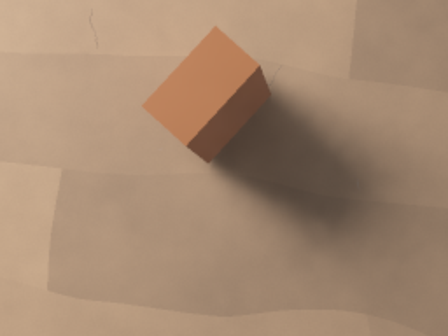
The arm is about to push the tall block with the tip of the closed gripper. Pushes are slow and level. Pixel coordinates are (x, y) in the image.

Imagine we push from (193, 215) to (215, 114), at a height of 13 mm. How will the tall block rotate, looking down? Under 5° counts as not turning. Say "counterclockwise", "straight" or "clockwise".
straight
